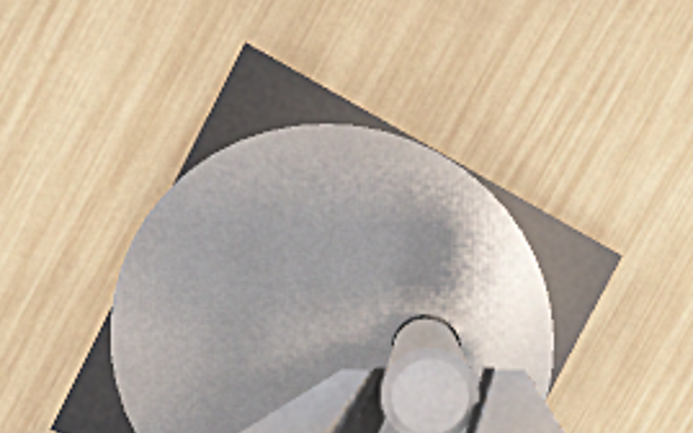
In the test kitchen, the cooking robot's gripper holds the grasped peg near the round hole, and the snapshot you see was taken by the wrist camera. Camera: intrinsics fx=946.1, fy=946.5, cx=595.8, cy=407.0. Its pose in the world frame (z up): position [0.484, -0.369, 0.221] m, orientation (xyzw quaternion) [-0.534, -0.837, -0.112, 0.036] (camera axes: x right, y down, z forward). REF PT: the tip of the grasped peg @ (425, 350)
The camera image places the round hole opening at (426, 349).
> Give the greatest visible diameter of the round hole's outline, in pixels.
70
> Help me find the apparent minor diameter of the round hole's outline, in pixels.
68
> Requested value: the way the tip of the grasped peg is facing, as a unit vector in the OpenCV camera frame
[-0.18, -0.15, 0.97]
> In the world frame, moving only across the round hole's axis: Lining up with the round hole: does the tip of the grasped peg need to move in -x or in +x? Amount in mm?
0.1 mm -x
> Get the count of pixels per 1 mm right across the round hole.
4.9
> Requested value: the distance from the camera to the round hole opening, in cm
19.8 cm
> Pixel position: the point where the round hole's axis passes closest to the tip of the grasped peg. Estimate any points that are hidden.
(426, 350)
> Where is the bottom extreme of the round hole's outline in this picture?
(427, 383)
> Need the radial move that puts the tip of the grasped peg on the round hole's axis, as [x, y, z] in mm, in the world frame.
[-0.1, 0.1, 0.0]
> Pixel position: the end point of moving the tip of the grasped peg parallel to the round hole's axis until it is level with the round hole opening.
(425, 349)
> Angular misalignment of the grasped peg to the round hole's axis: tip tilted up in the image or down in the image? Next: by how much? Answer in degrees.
0.0 degrees
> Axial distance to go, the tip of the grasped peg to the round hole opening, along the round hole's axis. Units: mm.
Unclear from nearly end-on: roughly 0 to 8 mm. A side view would settle it.
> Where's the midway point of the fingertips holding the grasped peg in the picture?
(436, 388)
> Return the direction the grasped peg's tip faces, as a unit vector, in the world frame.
[0.00, 0.00, -1.00]
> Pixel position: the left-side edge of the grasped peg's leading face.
(400, 350)
